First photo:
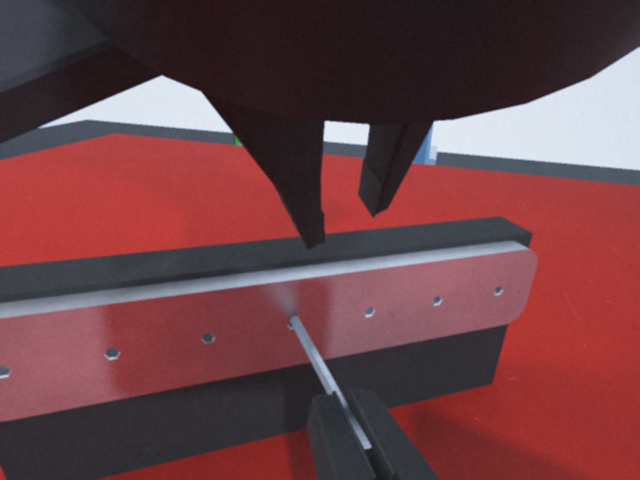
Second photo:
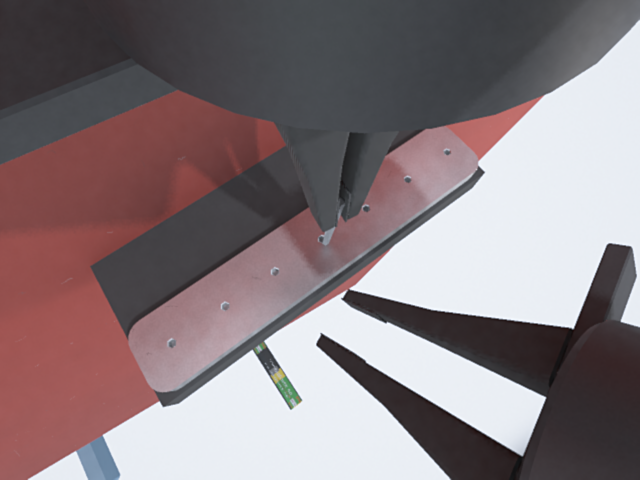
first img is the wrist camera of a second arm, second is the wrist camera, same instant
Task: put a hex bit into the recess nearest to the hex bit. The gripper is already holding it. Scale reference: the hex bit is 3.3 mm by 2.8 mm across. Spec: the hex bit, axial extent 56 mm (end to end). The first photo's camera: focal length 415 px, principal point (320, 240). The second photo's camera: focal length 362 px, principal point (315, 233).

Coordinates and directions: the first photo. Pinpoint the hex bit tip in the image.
(294, 320)

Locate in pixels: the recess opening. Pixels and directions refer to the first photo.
(293, 324)

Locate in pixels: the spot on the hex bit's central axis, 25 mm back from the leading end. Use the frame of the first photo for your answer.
(318, 364)

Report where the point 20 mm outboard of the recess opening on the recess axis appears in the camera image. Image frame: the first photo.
(311, 365)

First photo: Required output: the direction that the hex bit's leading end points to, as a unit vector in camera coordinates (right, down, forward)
[-0.30, -0.28, 0.91]

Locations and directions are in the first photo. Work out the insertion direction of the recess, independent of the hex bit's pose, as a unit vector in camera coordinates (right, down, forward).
[-0.31, -0.41, 0.86]

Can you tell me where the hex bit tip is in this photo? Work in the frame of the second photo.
(325, 242)

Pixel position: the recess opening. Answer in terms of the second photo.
(322, 239)

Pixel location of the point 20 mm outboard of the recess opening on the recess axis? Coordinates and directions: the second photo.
(321, 222)

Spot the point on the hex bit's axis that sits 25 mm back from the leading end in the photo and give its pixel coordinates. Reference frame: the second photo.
(330, 227)

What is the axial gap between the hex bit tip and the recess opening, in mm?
1.4 mm

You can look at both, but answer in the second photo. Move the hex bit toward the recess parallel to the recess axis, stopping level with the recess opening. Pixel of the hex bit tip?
(325, 243)

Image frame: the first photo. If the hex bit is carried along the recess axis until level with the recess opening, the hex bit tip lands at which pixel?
(293, 317)

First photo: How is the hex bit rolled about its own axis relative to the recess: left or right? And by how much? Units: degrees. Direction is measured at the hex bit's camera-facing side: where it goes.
Can't tell exactly from this view: somewhere between 19 degrees left and 11 degrees right. A closer look or another angle would help.

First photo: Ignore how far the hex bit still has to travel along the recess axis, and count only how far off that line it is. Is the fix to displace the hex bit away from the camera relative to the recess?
Yes

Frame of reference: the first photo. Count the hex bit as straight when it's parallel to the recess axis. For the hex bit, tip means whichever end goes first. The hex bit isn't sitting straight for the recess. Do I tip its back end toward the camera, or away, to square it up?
Away

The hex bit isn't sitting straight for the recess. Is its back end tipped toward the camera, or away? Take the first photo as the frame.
Toward

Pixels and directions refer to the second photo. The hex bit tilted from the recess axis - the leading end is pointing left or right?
left

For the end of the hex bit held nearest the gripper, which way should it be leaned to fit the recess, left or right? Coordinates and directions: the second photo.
left
